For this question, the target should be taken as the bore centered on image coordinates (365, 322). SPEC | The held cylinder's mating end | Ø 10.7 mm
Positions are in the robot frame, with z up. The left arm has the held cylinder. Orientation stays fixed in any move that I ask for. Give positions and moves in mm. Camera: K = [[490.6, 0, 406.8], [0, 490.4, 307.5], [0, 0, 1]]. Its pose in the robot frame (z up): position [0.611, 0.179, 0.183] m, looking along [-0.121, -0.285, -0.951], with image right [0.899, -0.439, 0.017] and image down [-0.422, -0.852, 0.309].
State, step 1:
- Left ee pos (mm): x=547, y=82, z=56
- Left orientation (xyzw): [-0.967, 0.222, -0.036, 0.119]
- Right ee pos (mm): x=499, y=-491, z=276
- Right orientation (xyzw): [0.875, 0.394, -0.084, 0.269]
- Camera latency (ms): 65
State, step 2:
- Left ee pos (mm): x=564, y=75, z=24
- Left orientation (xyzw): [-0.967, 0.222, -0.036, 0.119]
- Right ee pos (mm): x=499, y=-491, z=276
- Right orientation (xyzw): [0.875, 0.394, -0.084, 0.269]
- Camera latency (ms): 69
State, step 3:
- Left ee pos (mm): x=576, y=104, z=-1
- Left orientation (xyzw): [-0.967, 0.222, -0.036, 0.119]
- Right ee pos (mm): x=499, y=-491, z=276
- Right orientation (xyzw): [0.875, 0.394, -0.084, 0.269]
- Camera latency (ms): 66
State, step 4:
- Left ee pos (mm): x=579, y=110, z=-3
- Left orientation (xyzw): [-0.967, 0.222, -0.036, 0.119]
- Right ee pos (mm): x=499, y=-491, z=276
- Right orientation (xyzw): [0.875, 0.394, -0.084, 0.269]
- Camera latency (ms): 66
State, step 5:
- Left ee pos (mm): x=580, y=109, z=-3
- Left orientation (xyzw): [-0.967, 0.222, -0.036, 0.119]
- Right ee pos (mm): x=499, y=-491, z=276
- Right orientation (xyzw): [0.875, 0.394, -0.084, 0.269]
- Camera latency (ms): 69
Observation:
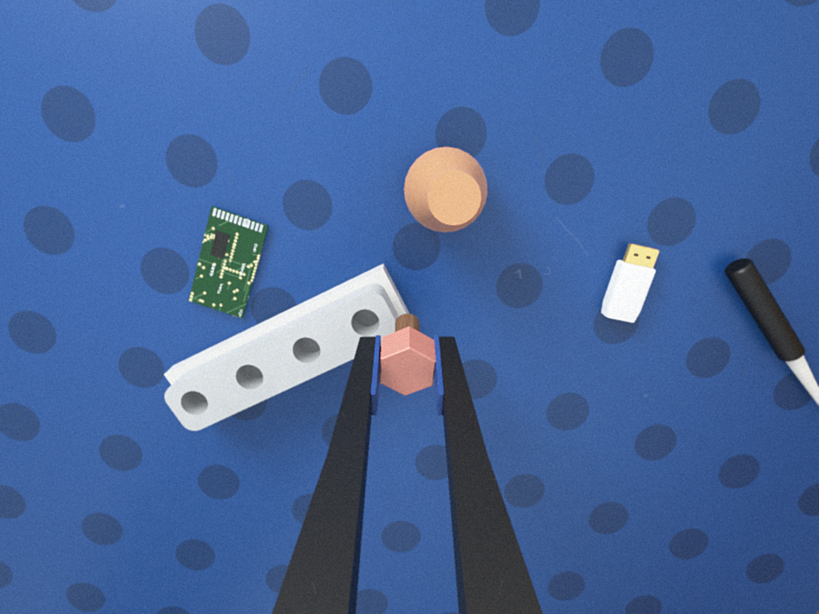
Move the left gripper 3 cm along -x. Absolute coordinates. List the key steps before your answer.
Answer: Now at x=580, y=109, z=-3
Move by x=-30, y=0, z=0
x: 580 - 30 = 550
y: 109 + 0 = 109
z: -3 + 0 = -3
Answer: x=550, y=109, z=-3
